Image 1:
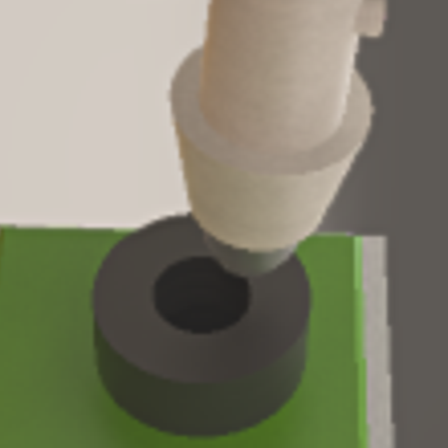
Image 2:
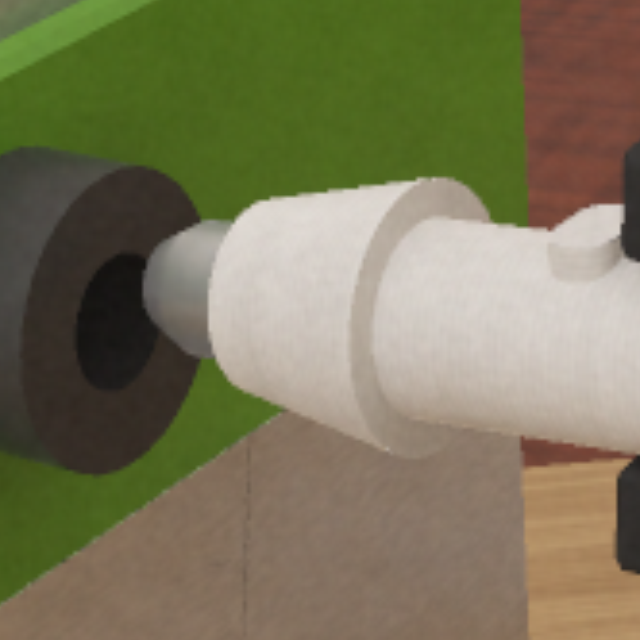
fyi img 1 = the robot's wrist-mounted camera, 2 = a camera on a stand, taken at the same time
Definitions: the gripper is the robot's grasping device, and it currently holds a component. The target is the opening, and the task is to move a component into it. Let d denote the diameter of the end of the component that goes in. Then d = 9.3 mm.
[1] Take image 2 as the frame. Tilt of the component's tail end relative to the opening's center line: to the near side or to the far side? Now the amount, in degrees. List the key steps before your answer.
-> If it were straight, the component would be seen about 55° from end-on
It's seen about 53° from end-on
Its tail end leans 55 - 53 = 2° to the near side, so its leading end points to the far side
So: Near side, 2 deg
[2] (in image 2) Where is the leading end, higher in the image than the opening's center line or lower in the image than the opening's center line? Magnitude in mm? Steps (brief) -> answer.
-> Leading end at (171, 283), opening at (119, 322)
Gap along the axis ≈ 5.7 mm
Pushed straight in, it lands at (105, 269)
Its miss has a component of 48.9 px toward the top of the picture
Scale that way ≈ 14.41 px/mm
Offset = 48.9 / 14.41 = 3.4 mm
So: Higher, 3.4 mm
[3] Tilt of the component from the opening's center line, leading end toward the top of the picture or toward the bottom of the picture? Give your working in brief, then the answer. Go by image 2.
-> Leading end at (171, 283)
30 mm back along its center line: (543, 334)
If it were straight, that would be at (545, 366)
The difference has a component of 30.7 px toward the top of the picture
At about 15.74 px/mm, that's 30.7 / 15.74 = 2.0 mm
Its tail end leans asin(2.0 / 30) = 4° that way, so its leading end points toward the bottom of the picture
So: Down
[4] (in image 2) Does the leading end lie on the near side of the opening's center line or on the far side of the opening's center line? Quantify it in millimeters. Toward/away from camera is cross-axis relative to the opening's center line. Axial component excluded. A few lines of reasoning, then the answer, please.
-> Image 2: leading end at (171, 283), opening at (119, 322)
Image 1: leading end at (247, 252), opening at (201, 294)
Let g be the gap along the axis, d the offset away from image 2's camera, and s the offset downward in image 2
s ≈ -3.4 mm
In image 2 it looks 2.9 mm out along the axis: 0.81 g + 0.59 d + 0.01 s = 2.9
In image 1 it looks 4.1 mm out along the axis: 0.63 g - 0.67 d + 0.4 s = 4.1
Solving: g = 5.7 mm, d = -2.8 mm
So: Near side, 2.8 mm
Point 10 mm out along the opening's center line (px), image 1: (202, 228)
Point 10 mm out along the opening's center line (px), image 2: (234, 349)
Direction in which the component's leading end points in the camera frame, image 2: [-0.82, -0.18, 0.54]
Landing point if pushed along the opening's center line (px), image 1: (245, 289)
